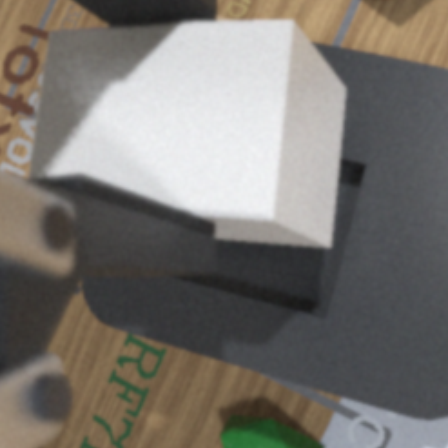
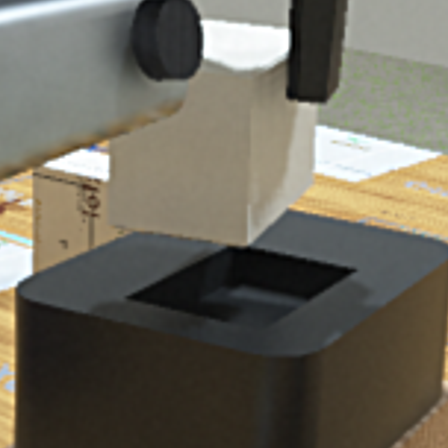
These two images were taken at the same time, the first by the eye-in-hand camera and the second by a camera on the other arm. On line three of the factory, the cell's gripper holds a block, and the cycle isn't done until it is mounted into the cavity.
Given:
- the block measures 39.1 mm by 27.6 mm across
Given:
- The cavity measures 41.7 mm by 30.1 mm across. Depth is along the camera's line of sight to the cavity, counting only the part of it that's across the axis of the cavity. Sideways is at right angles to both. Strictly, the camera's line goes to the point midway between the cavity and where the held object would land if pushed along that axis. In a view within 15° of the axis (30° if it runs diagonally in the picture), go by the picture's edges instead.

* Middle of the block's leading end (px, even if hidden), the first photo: (232, 162)
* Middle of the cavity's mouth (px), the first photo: (243, 215)
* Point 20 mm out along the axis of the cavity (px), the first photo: (210, 199)
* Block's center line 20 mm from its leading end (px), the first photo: (186, 135)
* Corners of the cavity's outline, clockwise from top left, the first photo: (167, 122), (366, 164), (326, 319), (129, 265)
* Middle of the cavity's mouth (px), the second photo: (247, 283)
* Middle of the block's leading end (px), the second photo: (217, 206)
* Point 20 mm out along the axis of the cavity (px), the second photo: (252, 187)
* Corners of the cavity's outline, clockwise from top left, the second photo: (122, 298), (234, 243), (359, 269), (262, 330)
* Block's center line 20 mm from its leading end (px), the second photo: (219, 111)
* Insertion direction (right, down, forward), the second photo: [-0.09, 0.97, 0.24]
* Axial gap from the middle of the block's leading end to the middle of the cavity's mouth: 15 mm
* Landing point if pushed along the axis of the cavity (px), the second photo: (213, 275)
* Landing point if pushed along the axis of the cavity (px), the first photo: (254, 177)
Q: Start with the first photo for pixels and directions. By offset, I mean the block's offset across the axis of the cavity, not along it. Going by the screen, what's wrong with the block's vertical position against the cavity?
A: It's high
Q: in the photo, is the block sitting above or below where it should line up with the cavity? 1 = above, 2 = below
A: 1
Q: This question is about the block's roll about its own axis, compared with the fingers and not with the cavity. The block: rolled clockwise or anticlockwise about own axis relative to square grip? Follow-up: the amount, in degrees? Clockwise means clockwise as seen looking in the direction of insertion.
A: 6.7° clockwise
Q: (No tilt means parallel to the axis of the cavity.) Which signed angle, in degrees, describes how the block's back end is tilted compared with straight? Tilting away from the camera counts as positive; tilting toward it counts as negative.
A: +3.0°
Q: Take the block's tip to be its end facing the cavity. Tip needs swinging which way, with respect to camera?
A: Away from the camera.
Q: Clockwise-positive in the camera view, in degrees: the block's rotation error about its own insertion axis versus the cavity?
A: -8.9°
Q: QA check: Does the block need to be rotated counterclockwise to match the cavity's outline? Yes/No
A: No
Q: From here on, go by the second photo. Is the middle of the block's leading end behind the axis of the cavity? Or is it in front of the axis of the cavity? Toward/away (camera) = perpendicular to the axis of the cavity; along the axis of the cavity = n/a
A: Behind
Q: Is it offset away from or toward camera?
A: Away
